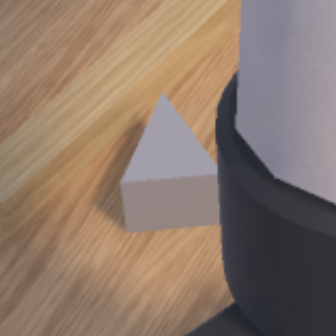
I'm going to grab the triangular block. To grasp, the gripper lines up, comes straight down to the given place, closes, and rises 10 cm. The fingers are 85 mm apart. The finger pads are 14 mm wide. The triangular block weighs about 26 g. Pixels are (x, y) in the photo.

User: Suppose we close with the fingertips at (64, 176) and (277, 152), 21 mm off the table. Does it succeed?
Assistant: Yes.
